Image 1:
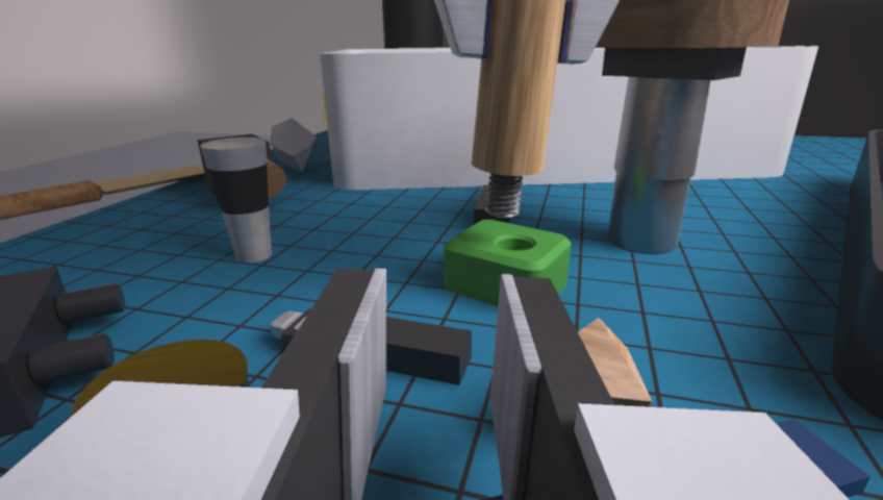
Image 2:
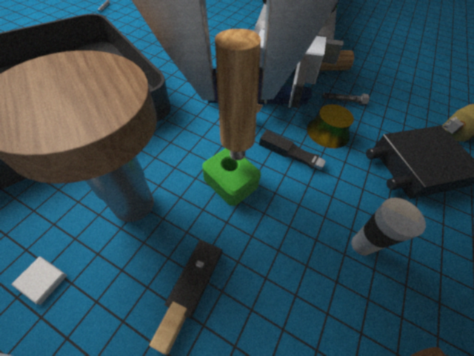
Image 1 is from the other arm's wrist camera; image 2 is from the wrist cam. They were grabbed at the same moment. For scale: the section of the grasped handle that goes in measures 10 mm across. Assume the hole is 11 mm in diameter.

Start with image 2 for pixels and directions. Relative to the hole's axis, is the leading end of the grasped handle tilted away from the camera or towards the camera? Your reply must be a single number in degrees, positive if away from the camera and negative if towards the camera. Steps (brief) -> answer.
Leading end at [237, 155]
50 mm back along its center line: [237, 83]
If it were straight, that would be at [244, 85]
The difference has a component of 2.1 px away from the camera
At about 1.3 px/mm, that's 2.1 / 1.3 = 1.6 mm
Its rear end leans asin(1.6 / 50) = 2° that way, so its leading end points towards the camera
Answer: -2
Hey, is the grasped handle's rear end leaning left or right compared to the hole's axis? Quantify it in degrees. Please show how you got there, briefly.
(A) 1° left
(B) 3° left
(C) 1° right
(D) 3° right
Leading end at [237, 155]
50 mm back along its center line: [237, 83]
If it were straight, that would be at [244, 85]
The difference has a component of 6.5 px left
At about 2.15 px/mm, that's 6.5 / 2.15 = 3.0 mm
Its rear end leans asin(3.0 / 50) = 3° that way, so its leading end points right
Answer: B
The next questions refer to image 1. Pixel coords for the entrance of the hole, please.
[514, 242]
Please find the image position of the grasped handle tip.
[501, 212]
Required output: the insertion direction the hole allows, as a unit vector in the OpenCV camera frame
[0.01, 0.92, 0.40]
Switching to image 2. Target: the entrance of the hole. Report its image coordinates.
[230, 163]
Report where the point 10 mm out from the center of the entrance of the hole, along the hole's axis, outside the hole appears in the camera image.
[230, 154]
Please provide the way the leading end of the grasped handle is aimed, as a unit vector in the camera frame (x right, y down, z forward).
[0.00, 0.59, 0.80]
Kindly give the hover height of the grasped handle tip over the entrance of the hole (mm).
9.8 mm
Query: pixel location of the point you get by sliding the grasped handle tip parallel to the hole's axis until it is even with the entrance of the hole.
[236, 164]
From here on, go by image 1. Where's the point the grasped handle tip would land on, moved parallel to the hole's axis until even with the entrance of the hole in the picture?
[500, 242]
